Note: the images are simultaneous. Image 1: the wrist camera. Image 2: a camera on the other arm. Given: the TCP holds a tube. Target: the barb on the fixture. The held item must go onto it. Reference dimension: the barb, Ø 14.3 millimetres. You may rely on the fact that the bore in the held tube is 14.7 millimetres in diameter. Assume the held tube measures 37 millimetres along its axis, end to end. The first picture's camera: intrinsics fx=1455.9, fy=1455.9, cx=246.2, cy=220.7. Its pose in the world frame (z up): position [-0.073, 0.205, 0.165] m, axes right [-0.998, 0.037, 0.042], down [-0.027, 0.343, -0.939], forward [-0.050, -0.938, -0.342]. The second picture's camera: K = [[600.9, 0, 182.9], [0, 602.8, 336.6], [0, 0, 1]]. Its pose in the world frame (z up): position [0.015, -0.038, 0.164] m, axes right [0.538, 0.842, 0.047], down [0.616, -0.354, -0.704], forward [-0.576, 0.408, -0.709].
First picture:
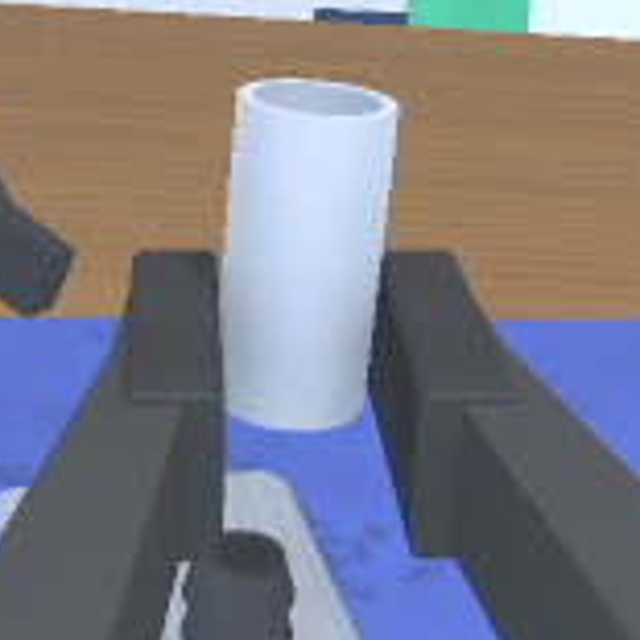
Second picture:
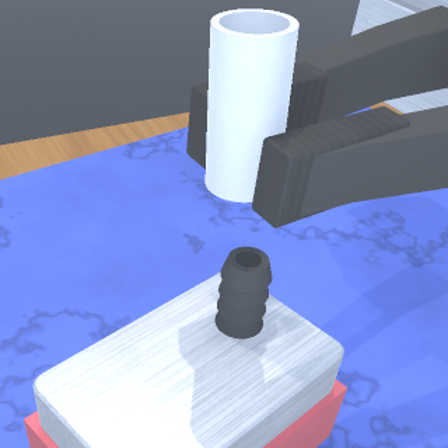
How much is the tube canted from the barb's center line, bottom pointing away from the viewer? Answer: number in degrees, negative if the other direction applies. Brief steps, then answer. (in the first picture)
Bottom at (288, 397)
30 mm back along its center line: (312, 157)
If it were straight, that would be at (301, 158)
The difference has a component of 2.2 px away from the viewer
At about 2.66 px/mm, that's 2.2 / 2.66 = 0.8 mm
Its upper end leans asin(0.8 / 30) = 2° that way, so its bottom points toward the viewer
=> -2

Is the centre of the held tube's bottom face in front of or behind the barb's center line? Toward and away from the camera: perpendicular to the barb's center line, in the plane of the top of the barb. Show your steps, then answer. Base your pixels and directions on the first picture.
The first picture: bottom at (288, 397), barb at (240, 554)
The second picture: bottom at (241, 183), barb at (248, 259)
Let g be the gap along the axis, d the offset away from the first picture's camera, and s the offset to the right in the first picture
s ≈ 4.8 mm
In the first picture it looks 18.5 mm out along the axis: 0.84 g + 0.54 d - 0.01 s = 18.5
In the second picture it looks 18.0 mm out along the axis: 0.8 g - 0.37 d + 0.48 s = 18.0
Solving: g = 20.6 mm, d = 2.2 mm
=> behind

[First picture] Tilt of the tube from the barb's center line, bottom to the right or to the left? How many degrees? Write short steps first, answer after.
Bottom at (288, 397)
30 mm back along its center line: (312, 157)
If it were straight, that would be at (301, 158)
The difference has a component of 10.3 px to the right
At about 8.87 px/mm, that's 10.3 / 8.87 = 1.2 mm
Its upper end leans asin(1.2 / 30) = 2° that way, so its bottom points to the left
=> left, 2°

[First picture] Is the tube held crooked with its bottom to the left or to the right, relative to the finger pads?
left

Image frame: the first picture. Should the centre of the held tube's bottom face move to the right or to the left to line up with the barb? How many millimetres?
left, 4.8 mm

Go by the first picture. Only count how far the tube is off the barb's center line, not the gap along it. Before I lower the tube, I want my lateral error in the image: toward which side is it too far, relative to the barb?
The right.
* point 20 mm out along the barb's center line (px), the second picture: (258, 193)
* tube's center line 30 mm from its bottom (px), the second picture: (251, 57)
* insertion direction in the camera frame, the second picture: [-0.05, 0.70, 0.71]
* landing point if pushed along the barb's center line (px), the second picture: (232, 251)
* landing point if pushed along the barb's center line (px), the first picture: (279, 546)

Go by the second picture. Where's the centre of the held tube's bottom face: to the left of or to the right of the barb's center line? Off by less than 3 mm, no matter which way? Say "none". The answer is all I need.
left

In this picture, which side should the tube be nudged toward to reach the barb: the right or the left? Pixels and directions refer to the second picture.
It should be nudged toward the right.
